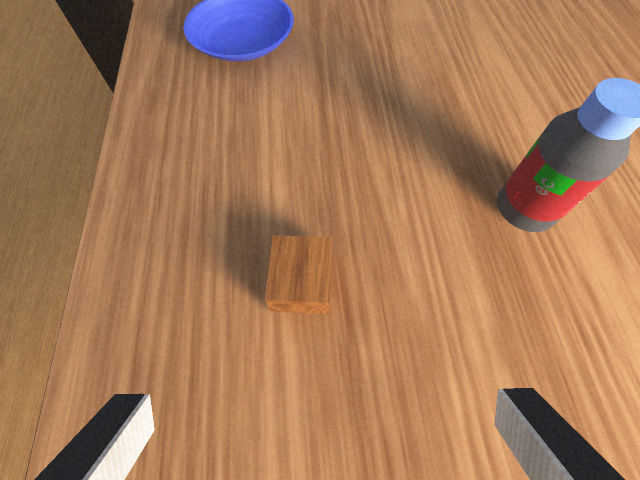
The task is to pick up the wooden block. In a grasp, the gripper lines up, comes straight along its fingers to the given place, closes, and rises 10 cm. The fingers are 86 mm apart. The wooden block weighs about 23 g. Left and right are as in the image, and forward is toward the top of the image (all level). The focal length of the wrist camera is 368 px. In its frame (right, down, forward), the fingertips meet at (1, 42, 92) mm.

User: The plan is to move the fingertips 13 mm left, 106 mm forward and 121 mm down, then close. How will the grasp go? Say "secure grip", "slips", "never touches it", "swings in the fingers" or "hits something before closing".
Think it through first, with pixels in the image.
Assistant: Open fingertips: (240, 246) and (367, 244)
Their height above the table: 7 mm
Way in: clear.
The fingers overlap it by 26 mm from their tips.
Width at the pads: 38 mm
Once gripped, the pads press on it head-on.
Weight: about 23 g
Center of mass: (301, 274)
The pads can hold that.
Answer: secure grip
